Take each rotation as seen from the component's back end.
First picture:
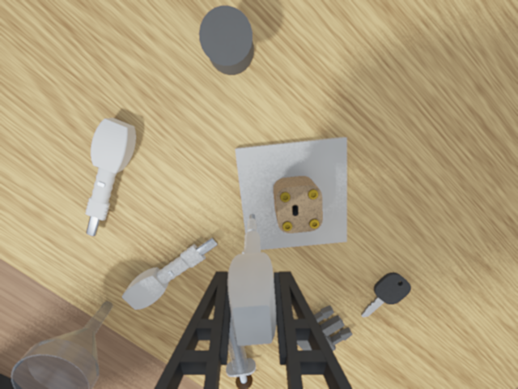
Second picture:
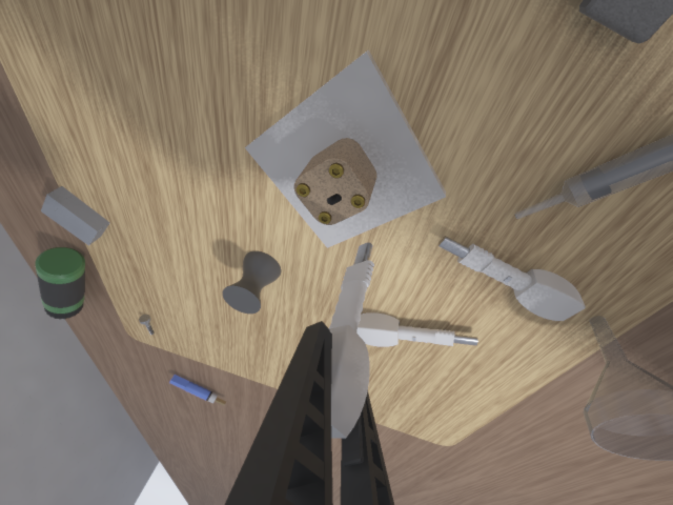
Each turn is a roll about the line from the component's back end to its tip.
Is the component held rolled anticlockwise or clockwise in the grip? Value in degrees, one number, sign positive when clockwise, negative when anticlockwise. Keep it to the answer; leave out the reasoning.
-5
